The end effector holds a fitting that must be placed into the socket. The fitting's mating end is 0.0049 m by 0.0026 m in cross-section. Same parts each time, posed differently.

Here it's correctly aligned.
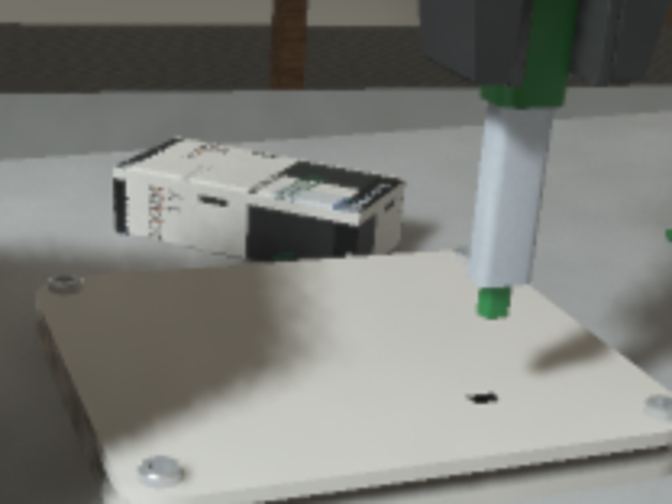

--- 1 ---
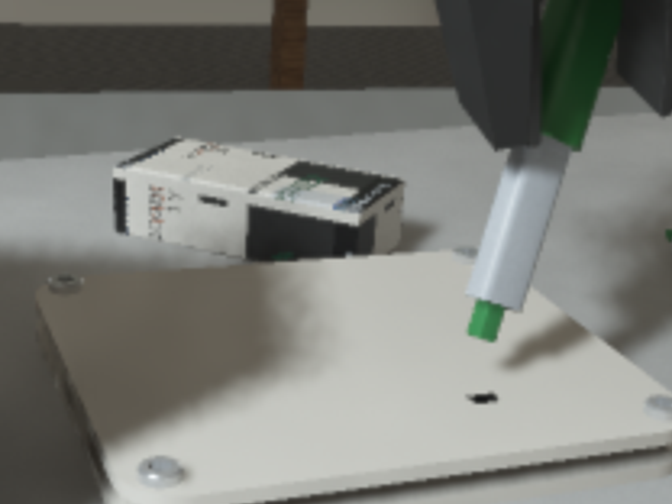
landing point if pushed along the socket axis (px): [476, 382]
